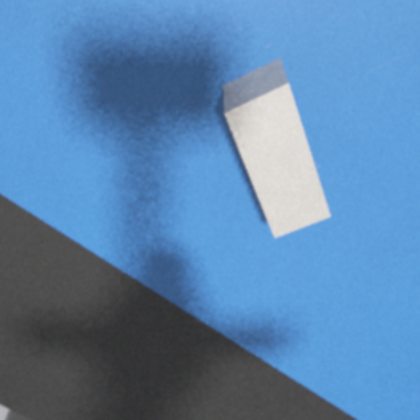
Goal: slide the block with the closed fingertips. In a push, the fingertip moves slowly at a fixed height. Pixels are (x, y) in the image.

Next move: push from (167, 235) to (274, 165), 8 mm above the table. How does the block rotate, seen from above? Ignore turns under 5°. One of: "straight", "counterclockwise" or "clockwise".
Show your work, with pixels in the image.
In the image, it goes mostly right.
The center of mass is at (277, 151). Projected to the push's height, it's at (275, 143).
The push's line passes below the center of mass.
Pushing right, below the center of mass, turns it counterclockwise.
Answer: counterclockwise
